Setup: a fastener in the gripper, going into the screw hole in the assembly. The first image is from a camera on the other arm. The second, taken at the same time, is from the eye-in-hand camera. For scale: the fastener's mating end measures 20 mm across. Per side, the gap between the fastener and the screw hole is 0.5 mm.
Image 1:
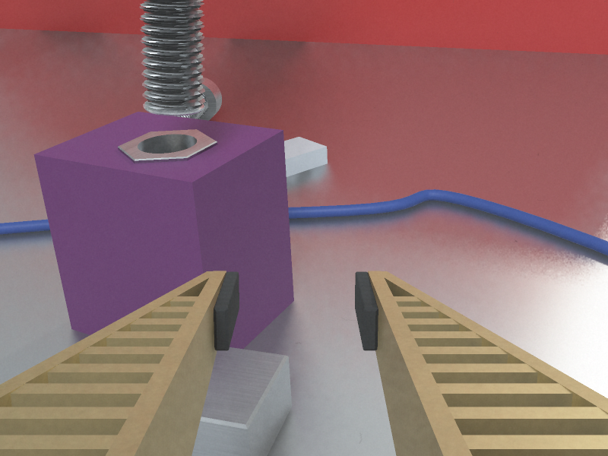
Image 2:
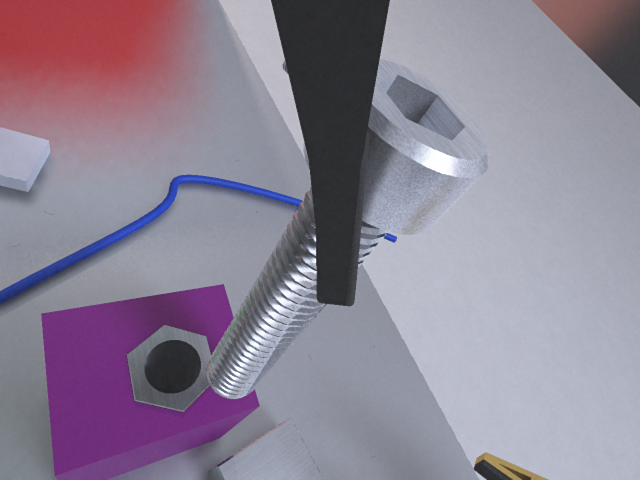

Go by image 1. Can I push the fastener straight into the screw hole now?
Not yet. Tilt the fastener's rear end 6 deg left, pivoting on its tip. Shift the fastener 3.8 mm left and 20.1 mm away from the camera. Then slide it straight in.
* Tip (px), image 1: (174, 108)
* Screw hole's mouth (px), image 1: (167, 143)
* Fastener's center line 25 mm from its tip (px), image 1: (172, 29)
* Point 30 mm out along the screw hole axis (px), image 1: (156, 59)
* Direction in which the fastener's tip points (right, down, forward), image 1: [-0.05, 0.92, 0.39]
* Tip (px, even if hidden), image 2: (232, 372)
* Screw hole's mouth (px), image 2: (173, 365)
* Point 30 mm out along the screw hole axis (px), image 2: (185, 338)
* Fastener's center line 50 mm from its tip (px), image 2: (281, 303)
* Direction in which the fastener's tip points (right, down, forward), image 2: [-0.42, 0.61, 0.67]
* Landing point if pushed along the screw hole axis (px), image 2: (221, 386)
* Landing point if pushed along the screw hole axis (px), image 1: (180, 160)
